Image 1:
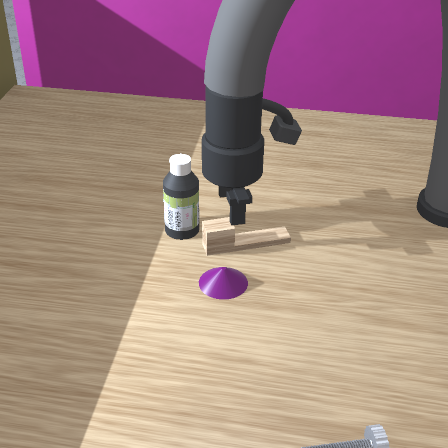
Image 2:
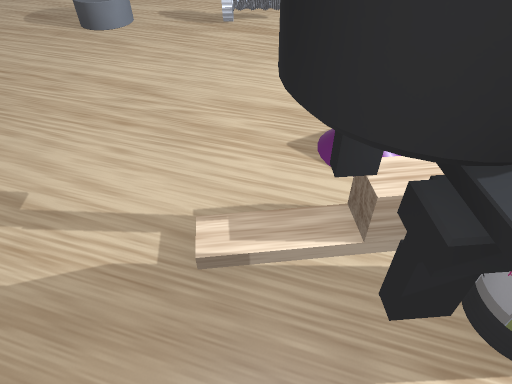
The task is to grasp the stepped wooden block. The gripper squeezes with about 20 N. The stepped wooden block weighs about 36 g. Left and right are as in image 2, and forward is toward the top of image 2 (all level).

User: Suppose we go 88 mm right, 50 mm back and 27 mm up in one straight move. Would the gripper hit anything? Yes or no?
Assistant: Yes
